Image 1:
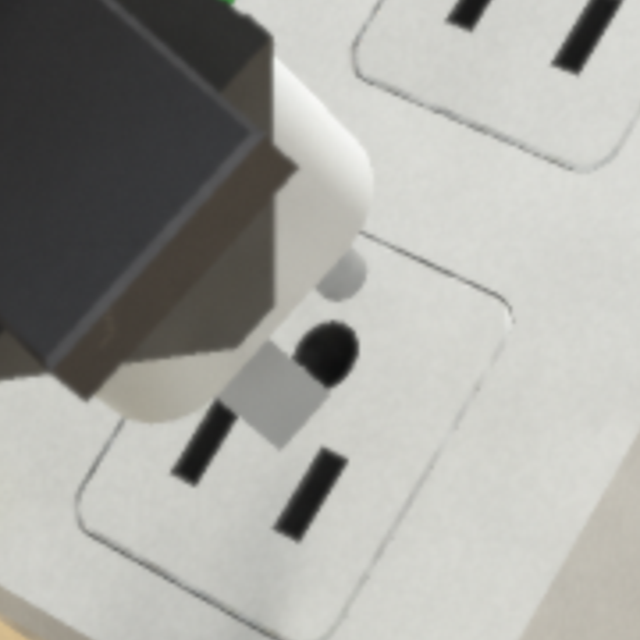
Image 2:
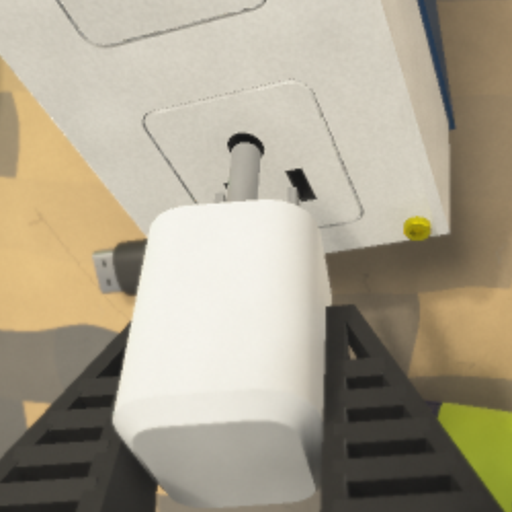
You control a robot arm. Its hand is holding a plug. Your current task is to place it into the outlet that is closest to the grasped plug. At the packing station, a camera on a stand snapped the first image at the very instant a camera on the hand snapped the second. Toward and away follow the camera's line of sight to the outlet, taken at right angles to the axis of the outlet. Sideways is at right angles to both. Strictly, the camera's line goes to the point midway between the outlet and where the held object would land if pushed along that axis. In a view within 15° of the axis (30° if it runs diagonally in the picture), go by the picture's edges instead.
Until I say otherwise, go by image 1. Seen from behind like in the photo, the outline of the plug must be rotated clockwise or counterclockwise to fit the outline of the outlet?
counterclockwise

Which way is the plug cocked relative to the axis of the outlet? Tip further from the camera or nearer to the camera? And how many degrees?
further, 6°

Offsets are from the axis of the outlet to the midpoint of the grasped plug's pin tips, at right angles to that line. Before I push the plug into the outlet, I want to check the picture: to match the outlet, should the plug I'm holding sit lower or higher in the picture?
lower

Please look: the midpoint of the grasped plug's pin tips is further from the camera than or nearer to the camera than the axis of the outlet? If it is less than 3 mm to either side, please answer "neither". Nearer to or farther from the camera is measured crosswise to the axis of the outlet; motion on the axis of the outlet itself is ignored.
neither

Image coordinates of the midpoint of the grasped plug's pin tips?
x=297, y=329

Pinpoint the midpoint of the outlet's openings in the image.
x=289, y=415

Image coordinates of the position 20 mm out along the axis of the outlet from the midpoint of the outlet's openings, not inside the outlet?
x=171, y=319

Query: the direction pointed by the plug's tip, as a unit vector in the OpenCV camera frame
[0.39, 0.49, 0.78]

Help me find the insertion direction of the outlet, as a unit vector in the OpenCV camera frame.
[0.47, 0.52, 0.71]

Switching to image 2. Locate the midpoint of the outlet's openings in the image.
x=259, y=171

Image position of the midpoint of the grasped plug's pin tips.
x=253, y=179

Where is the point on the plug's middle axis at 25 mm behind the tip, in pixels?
x=244, y=292

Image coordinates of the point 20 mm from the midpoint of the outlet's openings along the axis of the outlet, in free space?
x=242, y=253

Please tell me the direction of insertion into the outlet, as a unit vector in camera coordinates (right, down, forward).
[0.05, -0.82, 0.56]

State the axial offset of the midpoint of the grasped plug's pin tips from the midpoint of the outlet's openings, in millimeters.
8.6 mm

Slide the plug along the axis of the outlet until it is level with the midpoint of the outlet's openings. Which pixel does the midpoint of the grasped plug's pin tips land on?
x=260, y=145

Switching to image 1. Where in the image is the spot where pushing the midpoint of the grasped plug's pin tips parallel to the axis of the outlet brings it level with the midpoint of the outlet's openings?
x=345, y=370

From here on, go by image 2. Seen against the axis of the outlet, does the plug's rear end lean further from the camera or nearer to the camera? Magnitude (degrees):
nearer, 3°

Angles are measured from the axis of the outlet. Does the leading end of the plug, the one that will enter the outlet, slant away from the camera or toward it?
away
